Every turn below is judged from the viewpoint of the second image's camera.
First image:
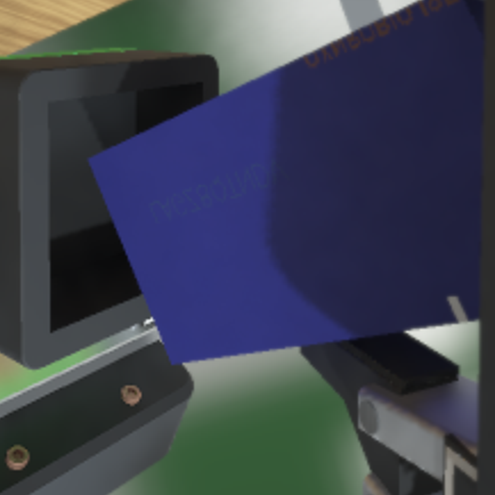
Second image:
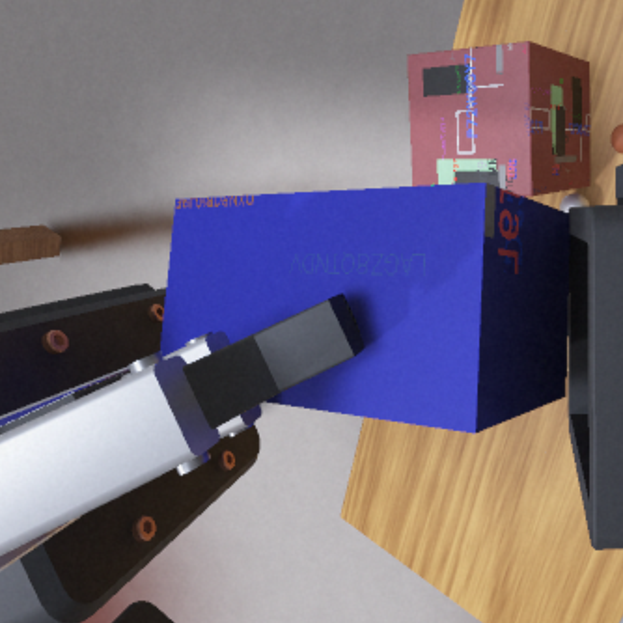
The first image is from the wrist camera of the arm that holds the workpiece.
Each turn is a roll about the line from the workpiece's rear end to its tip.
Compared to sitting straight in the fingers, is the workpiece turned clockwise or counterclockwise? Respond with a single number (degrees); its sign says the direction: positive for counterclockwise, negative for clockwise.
-8

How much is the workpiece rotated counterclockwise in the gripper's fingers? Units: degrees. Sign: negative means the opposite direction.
-8

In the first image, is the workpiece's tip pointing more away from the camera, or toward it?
Away
